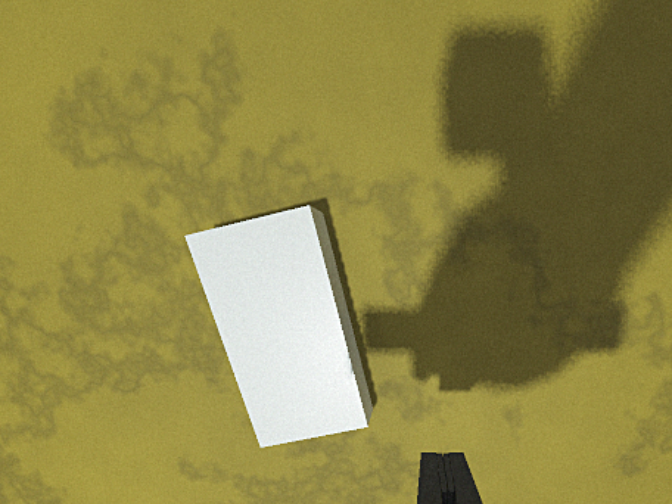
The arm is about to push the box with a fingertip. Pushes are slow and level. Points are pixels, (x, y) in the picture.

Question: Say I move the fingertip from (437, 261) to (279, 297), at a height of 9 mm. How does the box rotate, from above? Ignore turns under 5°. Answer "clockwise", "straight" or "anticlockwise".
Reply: anticlockwise
